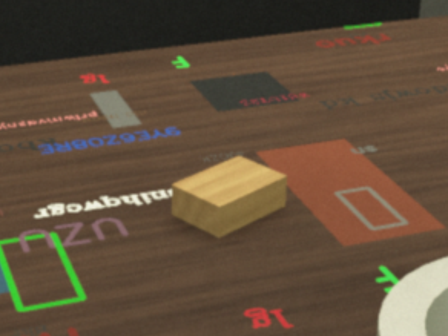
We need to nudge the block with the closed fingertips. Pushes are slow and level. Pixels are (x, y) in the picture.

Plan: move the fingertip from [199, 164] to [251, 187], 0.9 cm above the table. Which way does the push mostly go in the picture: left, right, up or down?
right

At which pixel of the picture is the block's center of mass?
[229, 195]

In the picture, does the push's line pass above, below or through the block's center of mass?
Above it

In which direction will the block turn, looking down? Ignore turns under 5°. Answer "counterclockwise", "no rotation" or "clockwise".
clockwise
